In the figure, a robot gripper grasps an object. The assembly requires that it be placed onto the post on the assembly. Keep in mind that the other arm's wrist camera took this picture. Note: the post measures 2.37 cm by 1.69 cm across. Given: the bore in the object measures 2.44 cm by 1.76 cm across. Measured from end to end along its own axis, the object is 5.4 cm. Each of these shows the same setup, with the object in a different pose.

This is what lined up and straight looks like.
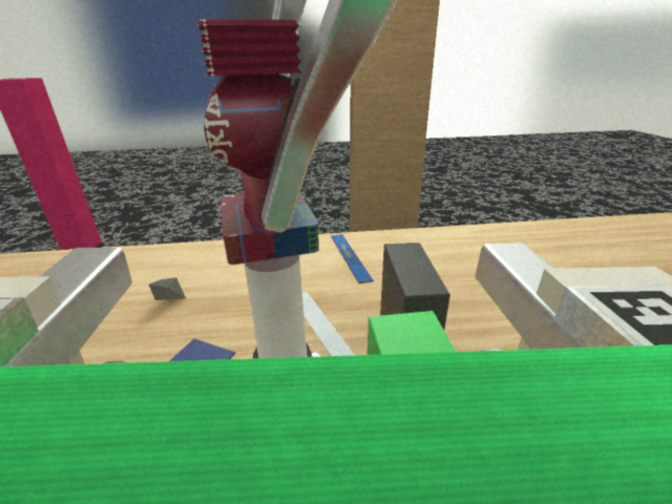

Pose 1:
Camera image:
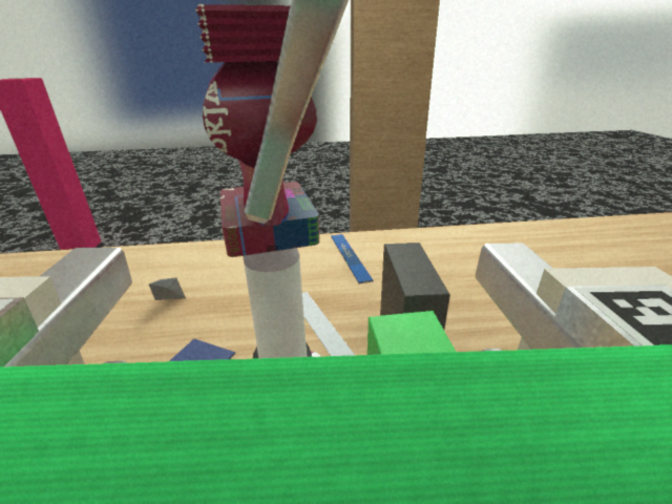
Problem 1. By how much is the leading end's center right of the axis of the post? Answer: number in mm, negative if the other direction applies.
0.2

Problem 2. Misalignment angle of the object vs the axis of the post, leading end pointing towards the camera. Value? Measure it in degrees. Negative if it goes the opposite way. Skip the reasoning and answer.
0

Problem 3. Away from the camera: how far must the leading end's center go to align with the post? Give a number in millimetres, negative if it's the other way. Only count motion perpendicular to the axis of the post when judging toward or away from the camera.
0.2

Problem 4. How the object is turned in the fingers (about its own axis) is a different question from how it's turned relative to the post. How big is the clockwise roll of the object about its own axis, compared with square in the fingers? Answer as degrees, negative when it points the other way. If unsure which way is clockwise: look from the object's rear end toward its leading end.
-9

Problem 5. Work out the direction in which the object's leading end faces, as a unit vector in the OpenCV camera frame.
[0.02, 0.88, 0.48]

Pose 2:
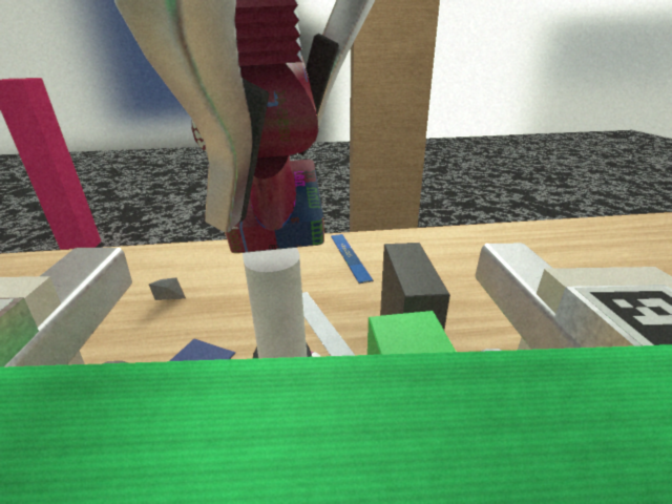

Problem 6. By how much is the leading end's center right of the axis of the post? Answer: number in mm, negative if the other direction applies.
3.2

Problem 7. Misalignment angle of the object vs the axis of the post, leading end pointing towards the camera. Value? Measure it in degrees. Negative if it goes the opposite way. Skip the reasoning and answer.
-14

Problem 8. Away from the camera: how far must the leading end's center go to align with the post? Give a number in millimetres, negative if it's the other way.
1.4

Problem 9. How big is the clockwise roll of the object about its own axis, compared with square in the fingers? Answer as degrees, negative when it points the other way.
-29

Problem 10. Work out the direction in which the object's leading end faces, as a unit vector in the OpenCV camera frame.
[0.02, 0.74, 0.67]

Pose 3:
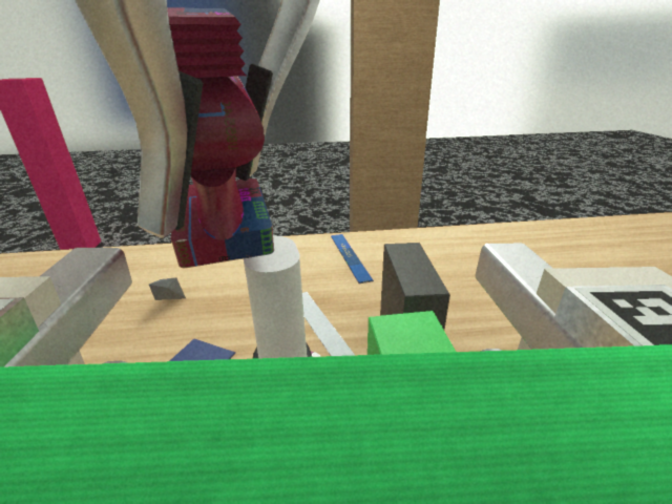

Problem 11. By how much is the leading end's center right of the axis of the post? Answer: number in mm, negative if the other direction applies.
-12.5

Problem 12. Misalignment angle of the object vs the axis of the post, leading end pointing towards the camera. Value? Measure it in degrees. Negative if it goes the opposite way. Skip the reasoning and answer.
-8

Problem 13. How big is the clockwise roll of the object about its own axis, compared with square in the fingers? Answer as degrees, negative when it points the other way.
-30

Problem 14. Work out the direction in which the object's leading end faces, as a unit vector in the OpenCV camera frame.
[-0.02, 0.81, 0.59]

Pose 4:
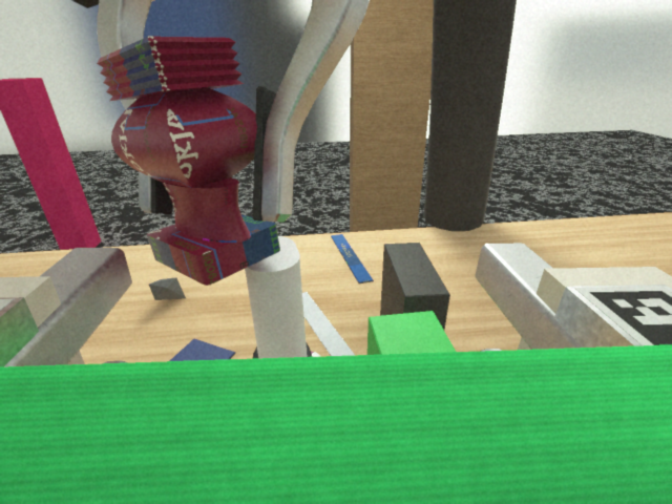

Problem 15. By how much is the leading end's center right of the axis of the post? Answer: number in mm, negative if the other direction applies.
-15.6

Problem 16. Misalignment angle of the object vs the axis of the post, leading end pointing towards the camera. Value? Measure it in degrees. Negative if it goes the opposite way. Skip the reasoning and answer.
6

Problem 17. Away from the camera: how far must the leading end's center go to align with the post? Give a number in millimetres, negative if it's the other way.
0.8

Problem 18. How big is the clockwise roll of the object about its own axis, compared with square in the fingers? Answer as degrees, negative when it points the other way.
15

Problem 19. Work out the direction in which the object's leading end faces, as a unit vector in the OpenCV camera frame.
[0.11, 0.91, 0.41]

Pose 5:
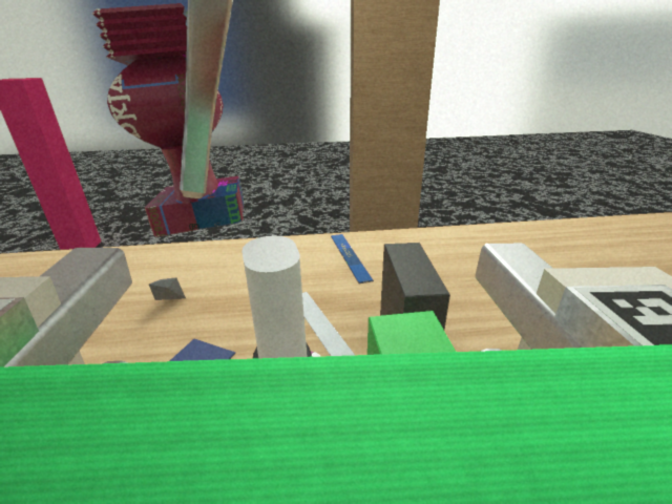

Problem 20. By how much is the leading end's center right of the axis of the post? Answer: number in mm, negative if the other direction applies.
-18.1

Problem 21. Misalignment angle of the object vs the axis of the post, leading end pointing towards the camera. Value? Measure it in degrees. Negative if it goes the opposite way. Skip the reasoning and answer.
7

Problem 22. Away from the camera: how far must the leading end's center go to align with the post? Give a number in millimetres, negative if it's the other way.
-15.1

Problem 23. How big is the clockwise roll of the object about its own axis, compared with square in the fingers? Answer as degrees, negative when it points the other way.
6

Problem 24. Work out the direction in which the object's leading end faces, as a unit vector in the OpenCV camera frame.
[0.11, 0.92, 0.38]

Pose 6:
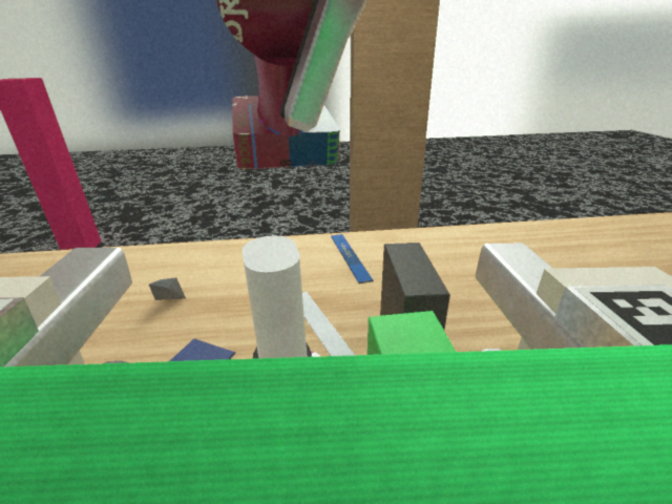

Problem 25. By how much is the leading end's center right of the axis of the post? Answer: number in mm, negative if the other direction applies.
6.7

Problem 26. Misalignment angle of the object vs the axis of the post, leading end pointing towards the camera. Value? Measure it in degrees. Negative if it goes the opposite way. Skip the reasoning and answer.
-9

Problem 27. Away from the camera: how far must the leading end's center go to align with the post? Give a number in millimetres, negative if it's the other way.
-1.5

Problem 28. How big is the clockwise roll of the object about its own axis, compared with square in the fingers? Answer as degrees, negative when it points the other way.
4

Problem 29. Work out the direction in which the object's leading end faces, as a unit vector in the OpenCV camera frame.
[-0.04, 0.80, 0.60]

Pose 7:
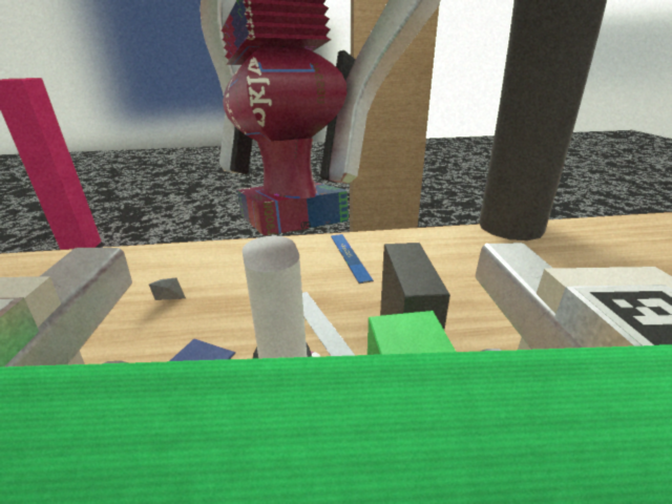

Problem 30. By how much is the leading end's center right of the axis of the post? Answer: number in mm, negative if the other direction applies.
7.2

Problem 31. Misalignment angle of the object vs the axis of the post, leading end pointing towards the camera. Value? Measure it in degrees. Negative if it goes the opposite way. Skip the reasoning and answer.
11

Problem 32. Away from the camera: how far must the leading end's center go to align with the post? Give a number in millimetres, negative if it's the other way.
-0.7

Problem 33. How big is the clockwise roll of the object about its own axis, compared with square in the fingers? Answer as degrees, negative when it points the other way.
30

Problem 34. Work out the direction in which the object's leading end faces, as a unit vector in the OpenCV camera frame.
[0.07, 0.95, 0.31]
